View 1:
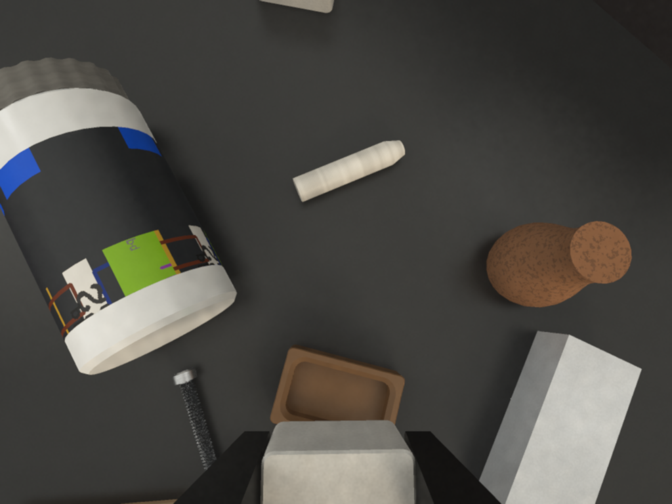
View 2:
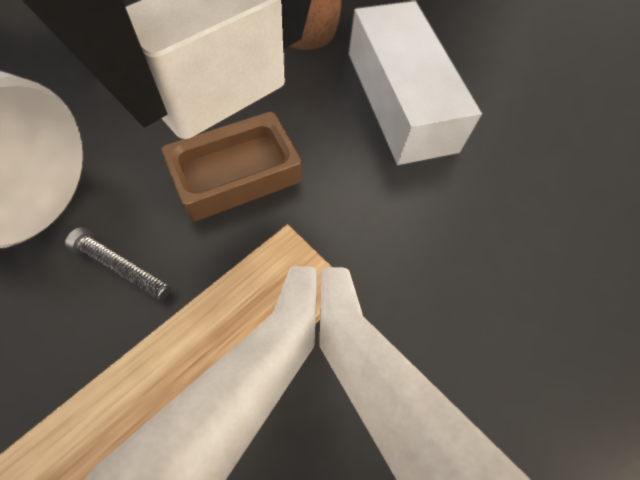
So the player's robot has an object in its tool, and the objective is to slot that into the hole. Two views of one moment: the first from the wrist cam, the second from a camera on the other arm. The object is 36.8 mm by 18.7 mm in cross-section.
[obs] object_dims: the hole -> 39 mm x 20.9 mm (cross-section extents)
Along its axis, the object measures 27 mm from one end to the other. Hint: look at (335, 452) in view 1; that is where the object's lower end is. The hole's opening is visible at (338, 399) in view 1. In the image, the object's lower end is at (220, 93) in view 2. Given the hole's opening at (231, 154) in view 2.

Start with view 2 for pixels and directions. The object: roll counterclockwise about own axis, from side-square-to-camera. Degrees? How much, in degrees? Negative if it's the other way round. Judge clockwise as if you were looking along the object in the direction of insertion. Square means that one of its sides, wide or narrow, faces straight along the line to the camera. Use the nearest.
25

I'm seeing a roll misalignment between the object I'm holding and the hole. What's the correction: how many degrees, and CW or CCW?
15° CW

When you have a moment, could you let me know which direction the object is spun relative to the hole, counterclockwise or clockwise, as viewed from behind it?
Counterclockwise

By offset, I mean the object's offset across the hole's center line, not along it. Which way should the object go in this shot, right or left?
It should go left.

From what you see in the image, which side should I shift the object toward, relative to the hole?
The left

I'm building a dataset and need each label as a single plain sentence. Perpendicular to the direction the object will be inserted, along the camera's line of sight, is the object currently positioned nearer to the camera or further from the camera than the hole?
It is positioned nearer to the camera.

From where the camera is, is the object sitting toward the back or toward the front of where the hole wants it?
front

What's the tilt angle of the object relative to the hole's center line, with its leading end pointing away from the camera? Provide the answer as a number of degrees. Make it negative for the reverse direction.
0

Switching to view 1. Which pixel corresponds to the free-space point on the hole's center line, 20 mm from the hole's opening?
(340, 412)

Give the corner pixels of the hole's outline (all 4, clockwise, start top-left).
(297, 359), (392, 385), (380, 439), (282, 413)

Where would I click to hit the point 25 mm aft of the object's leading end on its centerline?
(338, 488)

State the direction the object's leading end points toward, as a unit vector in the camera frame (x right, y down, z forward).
[-0.04, 0.14, 0.99]

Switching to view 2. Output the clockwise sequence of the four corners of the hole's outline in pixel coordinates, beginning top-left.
(173, 150), (267, 120), (288, 157), (190, 192)

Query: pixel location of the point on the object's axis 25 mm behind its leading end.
(201, 12)

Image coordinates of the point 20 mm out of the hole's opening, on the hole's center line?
(222, 117)

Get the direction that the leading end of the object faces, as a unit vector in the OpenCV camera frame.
[-0.05, 0.44, 0.90]

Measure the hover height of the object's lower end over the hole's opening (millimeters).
37 mm

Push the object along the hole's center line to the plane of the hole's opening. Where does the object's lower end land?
(237, 169)

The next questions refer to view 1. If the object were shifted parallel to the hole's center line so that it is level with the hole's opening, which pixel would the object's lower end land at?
(332, 419)
